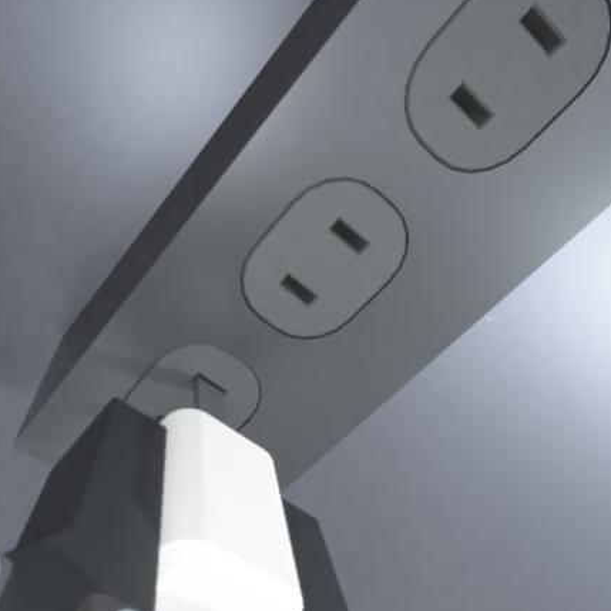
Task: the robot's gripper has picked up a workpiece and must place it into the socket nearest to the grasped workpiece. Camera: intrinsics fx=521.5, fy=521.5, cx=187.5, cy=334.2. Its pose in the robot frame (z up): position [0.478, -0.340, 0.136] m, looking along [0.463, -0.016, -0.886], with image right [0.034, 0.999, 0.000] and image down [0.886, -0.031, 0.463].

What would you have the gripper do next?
It's lined up and straight, so guide it straight in.
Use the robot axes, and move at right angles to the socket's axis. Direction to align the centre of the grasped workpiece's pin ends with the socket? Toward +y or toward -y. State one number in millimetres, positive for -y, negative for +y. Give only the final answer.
0
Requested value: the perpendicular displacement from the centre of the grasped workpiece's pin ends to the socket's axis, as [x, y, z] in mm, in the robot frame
[0.0, 0.0, 0.0]
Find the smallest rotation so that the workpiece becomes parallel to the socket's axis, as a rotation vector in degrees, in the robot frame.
[0, 0, 0]
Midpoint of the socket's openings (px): (189, 407)
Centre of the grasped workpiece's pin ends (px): (189, 407)
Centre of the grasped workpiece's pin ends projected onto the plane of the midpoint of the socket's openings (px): (189, 407)
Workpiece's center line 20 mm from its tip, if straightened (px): (189, 477)
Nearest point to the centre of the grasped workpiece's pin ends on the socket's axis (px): (189, 407)
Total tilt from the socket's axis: 0°
